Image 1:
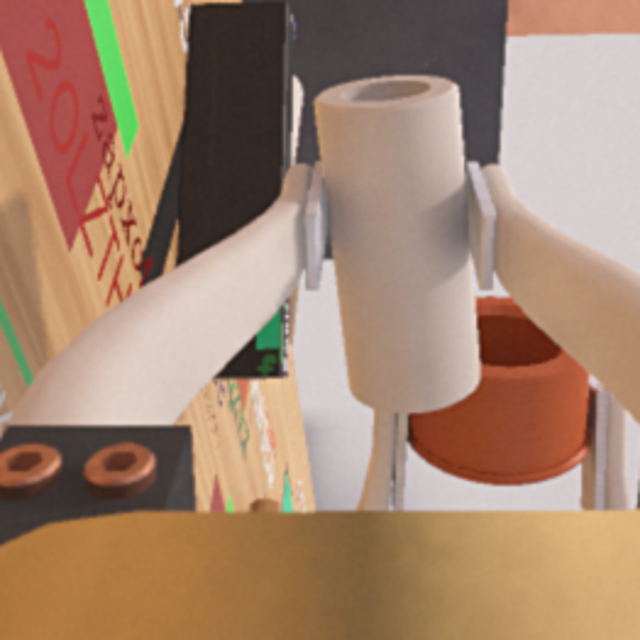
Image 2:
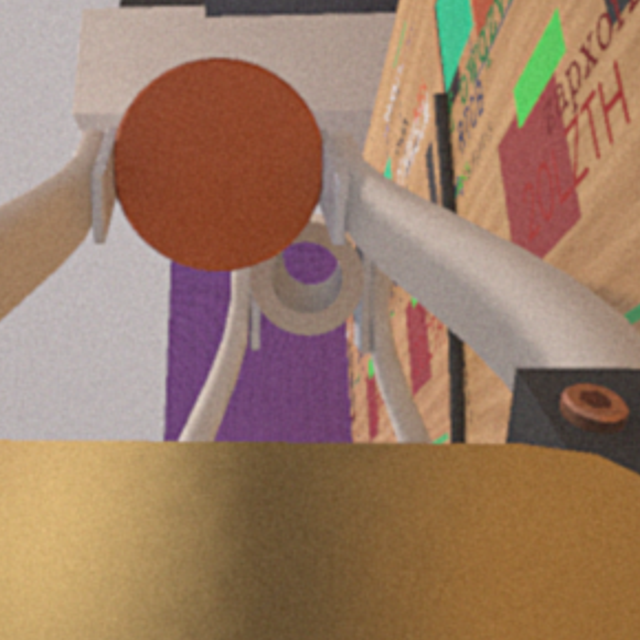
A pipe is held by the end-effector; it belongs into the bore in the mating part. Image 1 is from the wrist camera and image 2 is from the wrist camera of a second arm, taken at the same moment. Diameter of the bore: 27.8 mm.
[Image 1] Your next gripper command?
Tilt the pipe's rear end 6° right, pivoting on its tip. Move the pipe 18.3 mm right and 27.9 mm away from the camera. Then guide it straight in.
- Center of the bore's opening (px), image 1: (500, 333)
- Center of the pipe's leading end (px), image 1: (414, 377)
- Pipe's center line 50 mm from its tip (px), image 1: (390, 139)
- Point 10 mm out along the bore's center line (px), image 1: (502, 293)
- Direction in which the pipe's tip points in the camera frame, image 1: [0.09, 0.96, 0.28]
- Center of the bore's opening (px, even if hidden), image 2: (219, 165)
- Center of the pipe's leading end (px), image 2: (306, 277)
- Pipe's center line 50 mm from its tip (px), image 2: (310, 259)
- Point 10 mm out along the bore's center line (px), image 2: (220, 166)
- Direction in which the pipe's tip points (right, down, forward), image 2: [-0.15, -0.06, -0.99]
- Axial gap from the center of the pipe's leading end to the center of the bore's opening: 3.2 mm
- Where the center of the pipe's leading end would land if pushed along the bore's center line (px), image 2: (307, 279)
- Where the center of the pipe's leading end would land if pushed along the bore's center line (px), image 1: (413, 391)
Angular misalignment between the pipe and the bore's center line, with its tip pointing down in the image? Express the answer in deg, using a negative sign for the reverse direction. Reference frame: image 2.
0
